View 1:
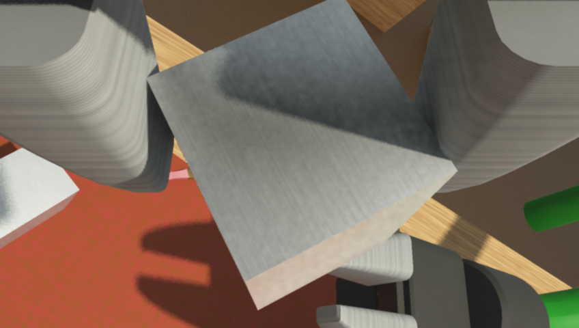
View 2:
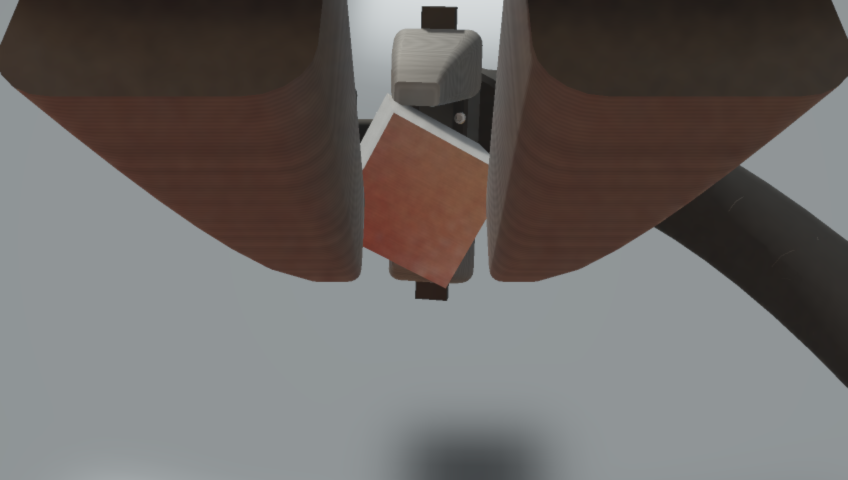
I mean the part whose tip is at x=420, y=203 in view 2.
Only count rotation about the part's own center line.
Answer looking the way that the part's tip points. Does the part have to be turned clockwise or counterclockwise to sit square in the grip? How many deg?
clockwise, 27.6°
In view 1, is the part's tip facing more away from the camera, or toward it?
away
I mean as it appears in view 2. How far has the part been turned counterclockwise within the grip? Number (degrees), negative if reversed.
-27.6
